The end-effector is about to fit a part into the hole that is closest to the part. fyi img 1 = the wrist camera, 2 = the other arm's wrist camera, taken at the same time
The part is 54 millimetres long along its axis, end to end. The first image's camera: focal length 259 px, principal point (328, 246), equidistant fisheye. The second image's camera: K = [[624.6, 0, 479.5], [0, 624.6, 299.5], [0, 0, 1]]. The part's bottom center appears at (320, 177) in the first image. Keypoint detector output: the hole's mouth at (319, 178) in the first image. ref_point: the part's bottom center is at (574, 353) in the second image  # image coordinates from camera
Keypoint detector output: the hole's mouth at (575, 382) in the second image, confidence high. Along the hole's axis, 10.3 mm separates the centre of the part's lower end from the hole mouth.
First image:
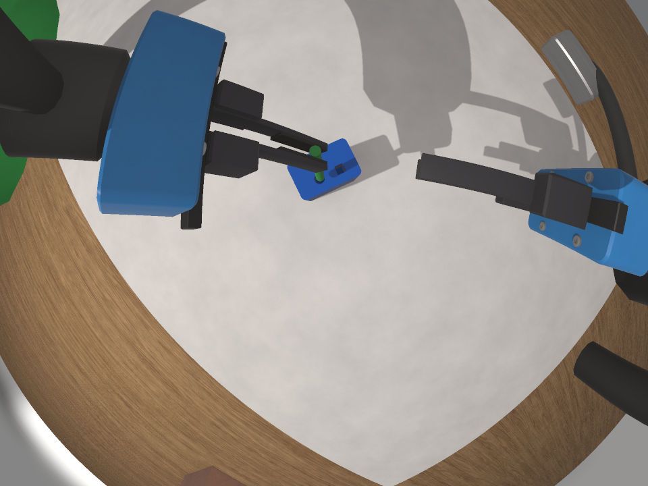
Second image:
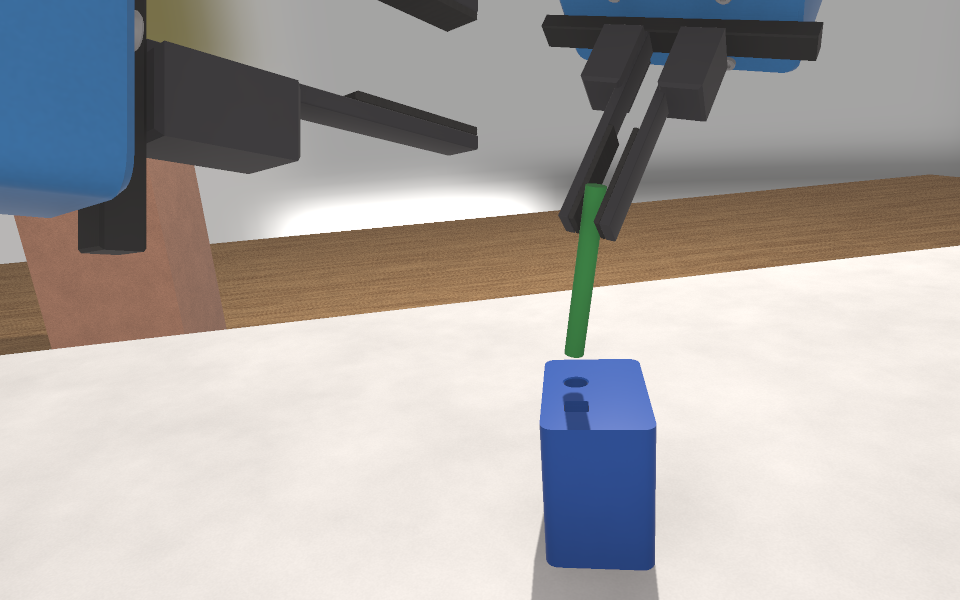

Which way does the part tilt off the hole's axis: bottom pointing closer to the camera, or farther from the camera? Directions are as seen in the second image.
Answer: farther

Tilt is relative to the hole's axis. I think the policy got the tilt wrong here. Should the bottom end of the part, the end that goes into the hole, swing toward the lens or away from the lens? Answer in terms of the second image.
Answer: toward

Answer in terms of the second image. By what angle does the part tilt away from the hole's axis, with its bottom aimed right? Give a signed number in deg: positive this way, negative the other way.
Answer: -8

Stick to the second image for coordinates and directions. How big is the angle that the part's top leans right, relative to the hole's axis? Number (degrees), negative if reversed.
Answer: +8
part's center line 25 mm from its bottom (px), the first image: (318, 167)
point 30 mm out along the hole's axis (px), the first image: (317, 173)
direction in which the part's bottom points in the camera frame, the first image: [0.02, 0.00, 1.00]
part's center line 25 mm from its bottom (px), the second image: (583, 280)
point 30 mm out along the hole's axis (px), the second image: (573, 294)
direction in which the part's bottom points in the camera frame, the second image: [-0.07, 0.93, 0.36]
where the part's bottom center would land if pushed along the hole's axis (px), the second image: (574, 382)
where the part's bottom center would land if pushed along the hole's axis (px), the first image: (320, 178)
